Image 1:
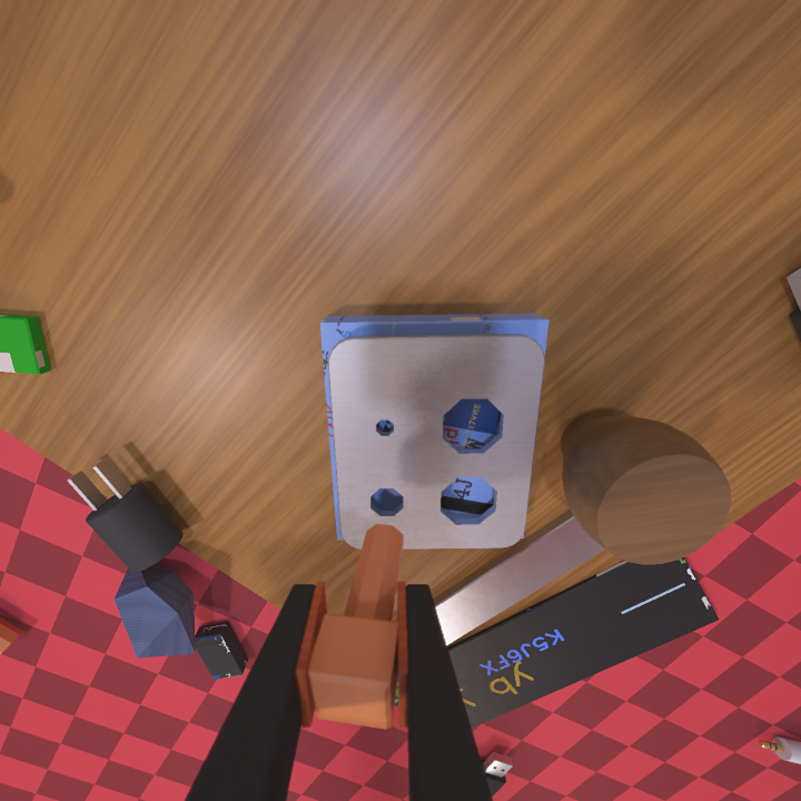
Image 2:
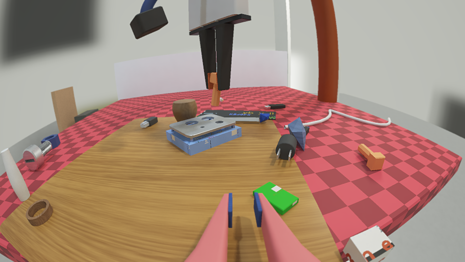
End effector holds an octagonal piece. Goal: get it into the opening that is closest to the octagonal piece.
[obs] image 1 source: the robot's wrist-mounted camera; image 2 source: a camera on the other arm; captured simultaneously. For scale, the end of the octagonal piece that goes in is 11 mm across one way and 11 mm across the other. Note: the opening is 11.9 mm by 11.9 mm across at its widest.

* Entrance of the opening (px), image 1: (386, 502)
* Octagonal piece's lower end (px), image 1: (384, 538)
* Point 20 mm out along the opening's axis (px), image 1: (385, 539)
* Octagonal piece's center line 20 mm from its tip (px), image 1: (372, 597)
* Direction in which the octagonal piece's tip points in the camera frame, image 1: [0.13, -0.46, 0.88]
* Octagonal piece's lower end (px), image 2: (215, 105)
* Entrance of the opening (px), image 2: (219, 122)
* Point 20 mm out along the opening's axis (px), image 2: (218, 108)
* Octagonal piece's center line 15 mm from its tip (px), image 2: (216, 94)
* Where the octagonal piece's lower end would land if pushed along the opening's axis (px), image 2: (216, 122)
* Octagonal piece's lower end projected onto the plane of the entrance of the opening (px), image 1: (386, 489)

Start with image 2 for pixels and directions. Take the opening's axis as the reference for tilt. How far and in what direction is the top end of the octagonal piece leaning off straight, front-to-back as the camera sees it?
2° toward the camera

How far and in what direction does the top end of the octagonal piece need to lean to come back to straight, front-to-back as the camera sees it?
2° away from the camera

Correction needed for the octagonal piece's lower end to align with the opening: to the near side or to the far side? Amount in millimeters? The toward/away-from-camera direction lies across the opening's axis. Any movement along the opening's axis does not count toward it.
3.3 mm to the far side

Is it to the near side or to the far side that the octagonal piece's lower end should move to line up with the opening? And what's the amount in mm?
3.3 mm to the far side

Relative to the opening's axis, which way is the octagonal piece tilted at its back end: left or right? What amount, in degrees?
10° right

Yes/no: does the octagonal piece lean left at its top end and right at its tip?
no

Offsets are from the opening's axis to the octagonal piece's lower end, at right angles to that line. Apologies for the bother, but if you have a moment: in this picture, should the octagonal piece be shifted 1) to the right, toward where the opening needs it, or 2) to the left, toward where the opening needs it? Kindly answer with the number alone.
1

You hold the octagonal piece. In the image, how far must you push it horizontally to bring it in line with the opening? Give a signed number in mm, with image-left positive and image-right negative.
-4.6 mm

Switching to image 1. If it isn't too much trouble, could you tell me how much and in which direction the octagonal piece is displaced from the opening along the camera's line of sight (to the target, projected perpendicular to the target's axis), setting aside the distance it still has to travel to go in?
5.7 mm toward the camera

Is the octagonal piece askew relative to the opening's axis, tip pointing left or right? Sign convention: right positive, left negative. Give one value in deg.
7

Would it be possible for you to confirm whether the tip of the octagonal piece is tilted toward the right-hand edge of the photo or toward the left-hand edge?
It is tilted toward the right-hand edge.
